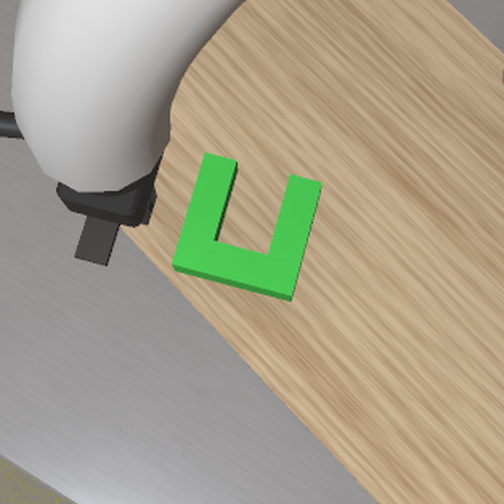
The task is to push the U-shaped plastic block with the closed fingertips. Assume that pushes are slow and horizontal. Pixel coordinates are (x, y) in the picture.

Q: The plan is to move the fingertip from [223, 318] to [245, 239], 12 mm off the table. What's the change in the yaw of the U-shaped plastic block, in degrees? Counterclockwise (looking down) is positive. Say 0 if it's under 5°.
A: 0
